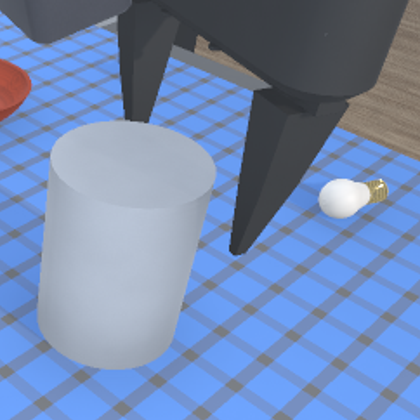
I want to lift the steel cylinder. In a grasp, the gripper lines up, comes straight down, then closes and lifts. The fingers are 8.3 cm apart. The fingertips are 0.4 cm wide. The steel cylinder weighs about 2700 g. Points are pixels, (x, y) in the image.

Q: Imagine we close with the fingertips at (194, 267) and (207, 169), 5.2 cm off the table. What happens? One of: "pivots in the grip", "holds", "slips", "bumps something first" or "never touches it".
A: bumps something first
